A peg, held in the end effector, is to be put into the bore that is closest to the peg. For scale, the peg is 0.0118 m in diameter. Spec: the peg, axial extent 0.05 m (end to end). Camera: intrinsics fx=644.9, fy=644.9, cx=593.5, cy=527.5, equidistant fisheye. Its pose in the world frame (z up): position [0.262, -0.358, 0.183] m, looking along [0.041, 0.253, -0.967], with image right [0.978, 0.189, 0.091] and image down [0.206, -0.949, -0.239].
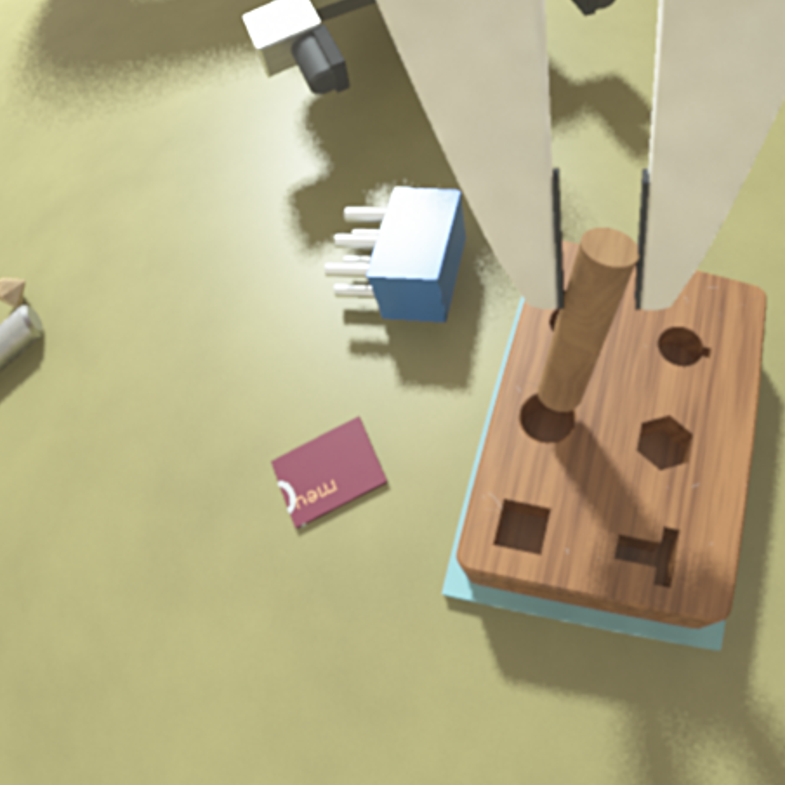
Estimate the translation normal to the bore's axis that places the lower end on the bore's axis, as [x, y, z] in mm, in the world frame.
[-2.3, -3.2, 0.0]
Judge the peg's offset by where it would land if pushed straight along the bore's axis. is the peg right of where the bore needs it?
yes
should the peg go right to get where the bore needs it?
no
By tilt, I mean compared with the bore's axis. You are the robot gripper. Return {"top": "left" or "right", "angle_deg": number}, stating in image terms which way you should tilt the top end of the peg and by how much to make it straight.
{"top": "left", "angle_deg": 7.9}
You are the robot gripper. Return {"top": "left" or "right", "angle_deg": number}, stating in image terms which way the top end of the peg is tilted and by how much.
{"top": "right", "angle_deg": 7.9}
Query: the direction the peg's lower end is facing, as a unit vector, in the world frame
[-0.11, -0.20, -0.97]
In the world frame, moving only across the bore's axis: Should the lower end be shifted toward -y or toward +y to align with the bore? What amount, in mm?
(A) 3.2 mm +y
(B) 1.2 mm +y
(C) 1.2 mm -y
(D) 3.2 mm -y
D
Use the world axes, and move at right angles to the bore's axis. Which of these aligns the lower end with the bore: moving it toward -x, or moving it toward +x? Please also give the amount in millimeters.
2.3 mm -x
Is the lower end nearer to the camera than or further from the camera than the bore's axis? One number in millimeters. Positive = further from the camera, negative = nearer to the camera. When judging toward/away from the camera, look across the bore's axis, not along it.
2.9
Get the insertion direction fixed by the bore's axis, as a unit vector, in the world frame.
[0.00, 0.00, -1.00]
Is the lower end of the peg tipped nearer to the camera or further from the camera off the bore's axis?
Nearer
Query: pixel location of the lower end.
(560, 392)
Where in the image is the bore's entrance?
(547, 417)
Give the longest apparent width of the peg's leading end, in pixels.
46
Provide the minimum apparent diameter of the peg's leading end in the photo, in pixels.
36
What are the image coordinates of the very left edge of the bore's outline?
(520, 415)
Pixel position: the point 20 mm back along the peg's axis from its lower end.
(577, 342)
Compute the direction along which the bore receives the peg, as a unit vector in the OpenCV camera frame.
[-0.09, 0.24, 0.97]
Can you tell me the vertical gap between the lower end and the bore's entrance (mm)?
9.6
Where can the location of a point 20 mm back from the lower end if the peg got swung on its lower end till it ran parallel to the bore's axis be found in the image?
(564, 354)
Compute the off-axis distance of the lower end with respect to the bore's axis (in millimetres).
4.0
